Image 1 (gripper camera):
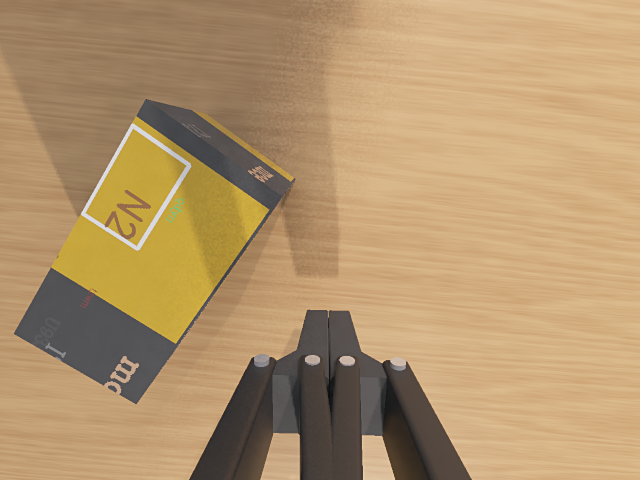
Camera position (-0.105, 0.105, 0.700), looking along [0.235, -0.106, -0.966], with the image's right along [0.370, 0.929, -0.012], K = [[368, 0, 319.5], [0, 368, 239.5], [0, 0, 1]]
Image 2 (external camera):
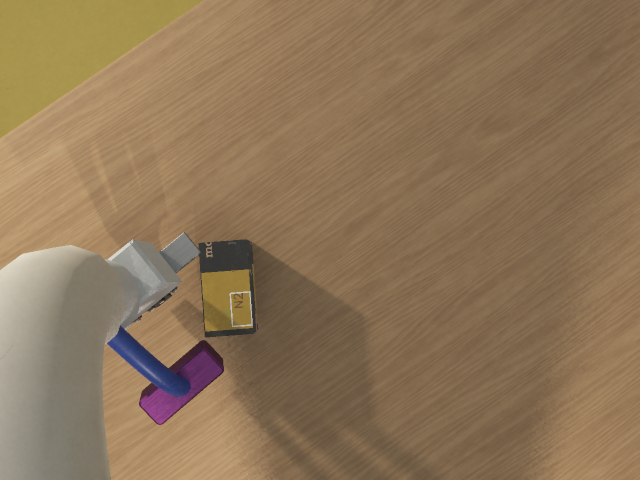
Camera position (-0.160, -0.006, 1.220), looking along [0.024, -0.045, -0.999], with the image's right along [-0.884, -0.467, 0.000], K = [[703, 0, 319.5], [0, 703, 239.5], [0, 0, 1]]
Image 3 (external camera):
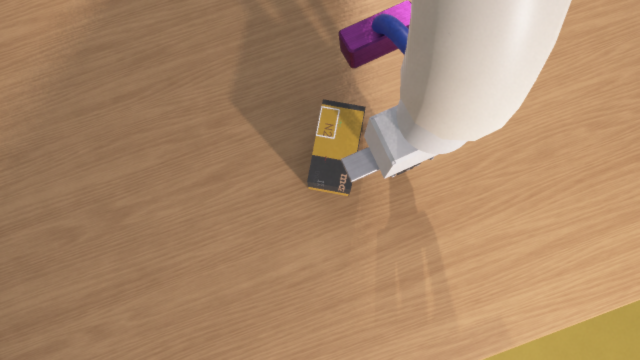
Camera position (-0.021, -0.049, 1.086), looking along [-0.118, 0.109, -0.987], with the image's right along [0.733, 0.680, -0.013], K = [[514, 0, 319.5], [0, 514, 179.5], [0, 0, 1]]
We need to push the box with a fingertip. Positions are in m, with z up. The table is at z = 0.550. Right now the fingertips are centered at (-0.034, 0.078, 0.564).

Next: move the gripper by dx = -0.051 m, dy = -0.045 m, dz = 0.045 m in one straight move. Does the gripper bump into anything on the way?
Yes.
